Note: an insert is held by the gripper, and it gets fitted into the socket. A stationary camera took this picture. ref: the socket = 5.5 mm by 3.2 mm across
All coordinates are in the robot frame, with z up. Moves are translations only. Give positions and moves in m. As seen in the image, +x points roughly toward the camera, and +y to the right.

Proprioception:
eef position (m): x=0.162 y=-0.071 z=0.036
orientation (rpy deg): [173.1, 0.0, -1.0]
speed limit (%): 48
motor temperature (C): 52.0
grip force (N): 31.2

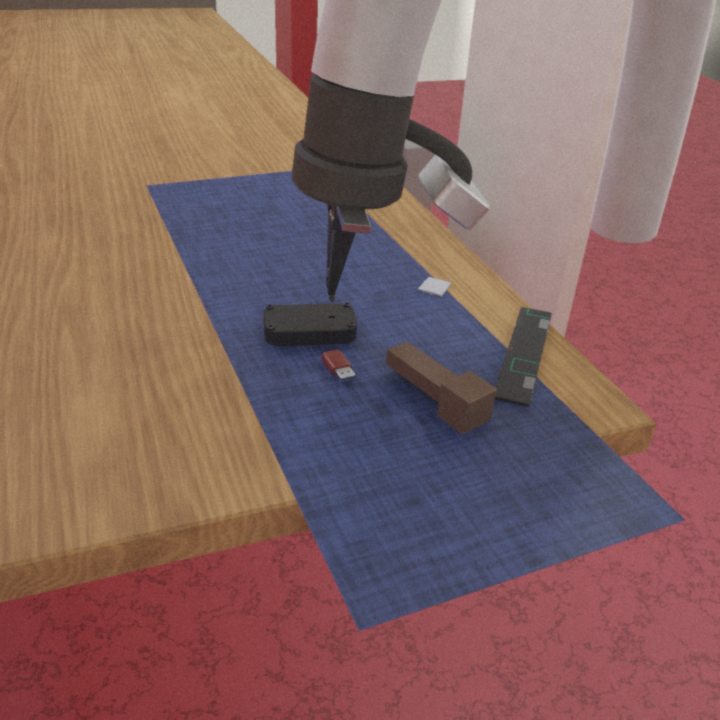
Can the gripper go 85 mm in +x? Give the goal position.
x=0.247 y=-0.071 z=0.036
